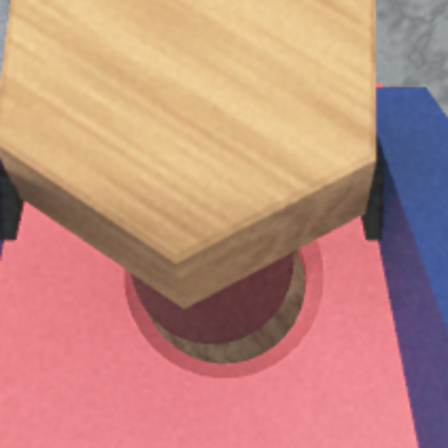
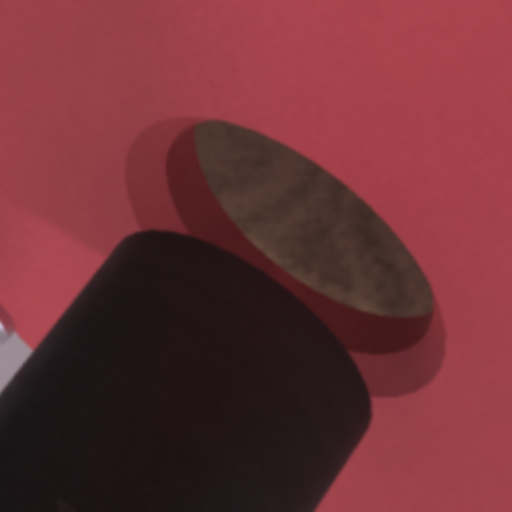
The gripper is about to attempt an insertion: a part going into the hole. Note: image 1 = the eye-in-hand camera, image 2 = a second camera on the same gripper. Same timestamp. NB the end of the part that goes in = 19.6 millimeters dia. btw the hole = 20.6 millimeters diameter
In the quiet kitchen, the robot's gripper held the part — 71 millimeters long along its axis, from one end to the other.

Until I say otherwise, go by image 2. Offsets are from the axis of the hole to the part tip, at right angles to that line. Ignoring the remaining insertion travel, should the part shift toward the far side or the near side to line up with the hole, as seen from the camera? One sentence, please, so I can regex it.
It should shift toward the near side.

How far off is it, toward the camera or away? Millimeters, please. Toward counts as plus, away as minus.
-1.2 mm

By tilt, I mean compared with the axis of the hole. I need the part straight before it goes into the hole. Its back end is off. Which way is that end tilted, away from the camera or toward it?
Away from the camera.

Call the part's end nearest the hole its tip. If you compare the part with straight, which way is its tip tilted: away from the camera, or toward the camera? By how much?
Toward the camera, 2 degrees

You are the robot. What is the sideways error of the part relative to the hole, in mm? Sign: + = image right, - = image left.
+1.0 mm

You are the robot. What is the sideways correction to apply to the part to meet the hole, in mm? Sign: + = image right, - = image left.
-1.0 mm

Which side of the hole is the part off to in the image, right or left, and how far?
Right, 1.0 mm
